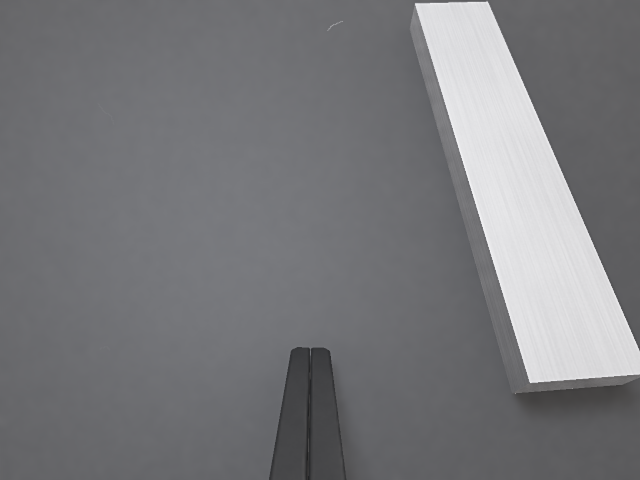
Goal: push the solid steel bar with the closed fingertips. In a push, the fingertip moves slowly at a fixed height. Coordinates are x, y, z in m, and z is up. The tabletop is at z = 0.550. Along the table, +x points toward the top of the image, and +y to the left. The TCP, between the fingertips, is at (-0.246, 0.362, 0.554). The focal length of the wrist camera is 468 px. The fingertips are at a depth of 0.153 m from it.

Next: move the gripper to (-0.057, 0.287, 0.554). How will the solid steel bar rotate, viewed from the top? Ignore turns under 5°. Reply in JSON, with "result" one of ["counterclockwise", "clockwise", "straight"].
{"result": "clockwise"}
